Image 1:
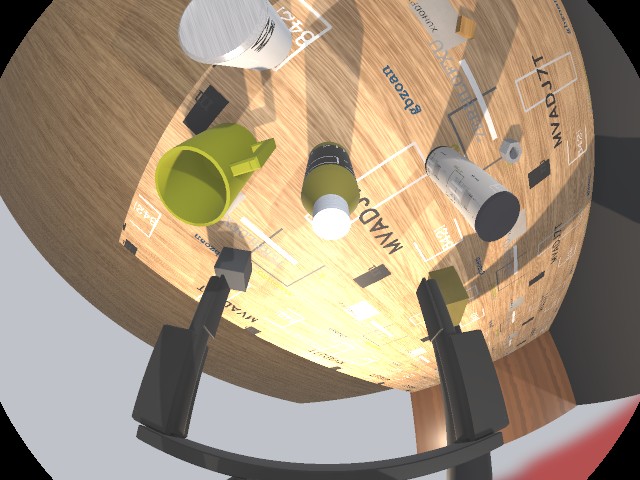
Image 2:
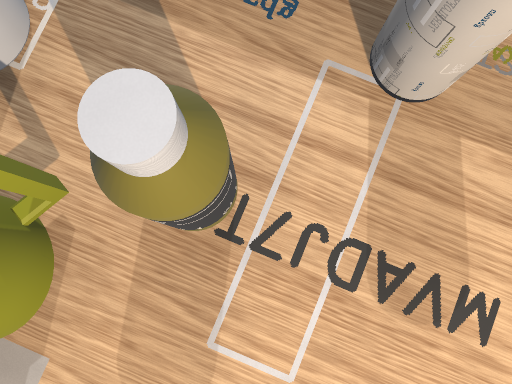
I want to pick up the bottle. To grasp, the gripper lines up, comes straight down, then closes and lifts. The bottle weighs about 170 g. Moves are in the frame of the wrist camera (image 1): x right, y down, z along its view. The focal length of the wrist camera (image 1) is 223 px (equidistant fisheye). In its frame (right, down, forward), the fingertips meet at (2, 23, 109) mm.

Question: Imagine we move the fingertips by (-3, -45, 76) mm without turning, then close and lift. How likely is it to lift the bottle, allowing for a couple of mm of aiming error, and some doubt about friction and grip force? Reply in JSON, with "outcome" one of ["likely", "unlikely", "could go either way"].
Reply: {"outcome": "could go either way"}

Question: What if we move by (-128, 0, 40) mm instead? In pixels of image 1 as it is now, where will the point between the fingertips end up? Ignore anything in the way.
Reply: (163, 268)

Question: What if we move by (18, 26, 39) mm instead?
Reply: (348, 310)
